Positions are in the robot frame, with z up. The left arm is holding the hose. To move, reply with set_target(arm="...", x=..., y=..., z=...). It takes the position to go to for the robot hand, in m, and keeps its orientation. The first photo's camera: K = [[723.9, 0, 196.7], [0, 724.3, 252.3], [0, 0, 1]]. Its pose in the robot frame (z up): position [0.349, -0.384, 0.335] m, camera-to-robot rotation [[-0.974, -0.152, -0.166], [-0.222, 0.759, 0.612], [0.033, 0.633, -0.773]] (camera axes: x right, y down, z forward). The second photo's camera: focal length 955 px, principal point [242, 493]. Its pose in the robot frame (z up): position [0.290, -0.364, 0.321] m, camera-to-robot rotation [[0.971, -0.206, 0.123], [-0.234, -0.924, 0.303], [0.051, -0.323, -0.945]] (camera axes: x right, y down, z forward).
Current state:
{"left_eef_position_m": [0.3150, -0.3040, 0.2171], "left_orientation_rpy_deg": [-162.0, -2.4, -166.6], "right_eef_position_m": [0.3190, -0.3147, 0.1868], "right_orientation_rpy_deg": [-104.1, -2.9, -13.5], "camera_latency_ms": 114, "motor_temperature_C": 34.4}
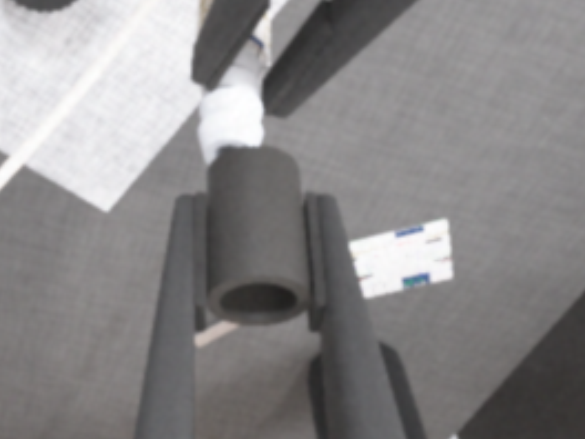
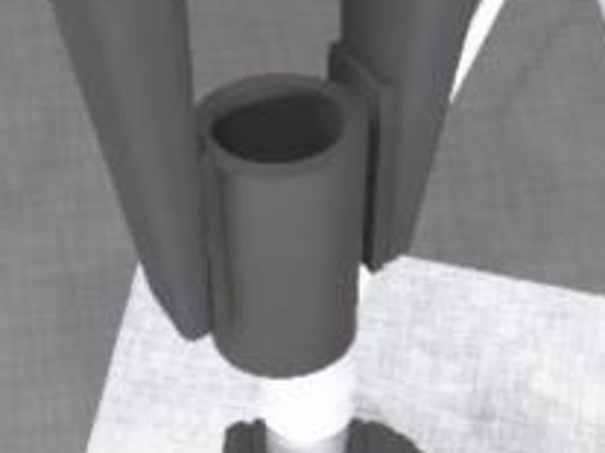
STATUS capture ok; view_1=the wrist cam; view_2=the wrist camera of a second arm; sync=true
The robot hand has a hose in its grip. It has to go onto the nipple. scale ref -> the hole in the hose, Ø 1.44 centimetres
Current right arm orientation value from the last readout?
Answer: [-104.1, -2.9, -13.5]
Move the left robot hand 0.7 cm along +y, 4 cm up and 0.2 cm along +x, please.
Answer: set_target(arm="left", x=0.3170, y=-0.2970, z=0.2571)
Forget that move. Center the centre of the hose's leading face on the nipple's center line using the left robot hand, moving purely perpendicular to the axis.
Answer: set_target(arm="left", x=0.3193, y=-0.3017, z=0.2163)
